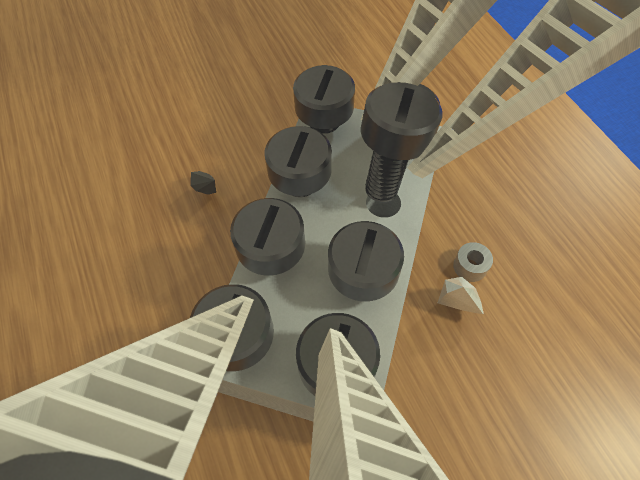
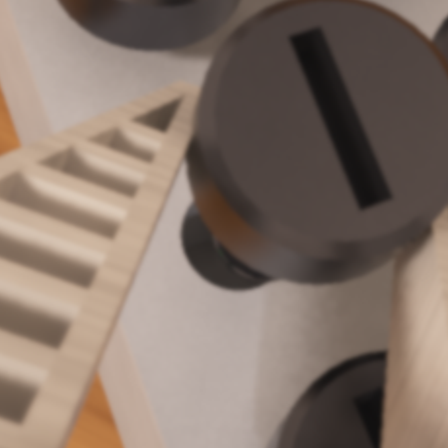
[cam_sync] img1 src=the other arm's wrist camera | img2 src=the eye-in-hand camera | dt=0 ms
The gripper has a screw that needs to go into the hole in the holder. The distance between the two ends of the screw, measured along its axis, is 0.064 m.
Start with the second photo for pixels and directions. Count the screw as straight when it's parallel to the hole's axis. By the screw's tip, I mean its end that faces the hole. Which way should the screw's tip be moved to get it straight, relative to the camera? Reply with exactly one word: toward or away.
toward
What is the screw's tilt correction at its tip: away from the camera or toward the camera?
The tip needs 7° toward the camera.
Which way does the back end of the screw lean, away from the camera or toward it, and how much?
Toward the camera, 7 degrees.
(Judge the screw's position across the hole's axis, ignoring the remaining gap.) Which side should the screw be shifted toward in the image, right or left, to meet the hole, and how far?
Left, 4.1 mm
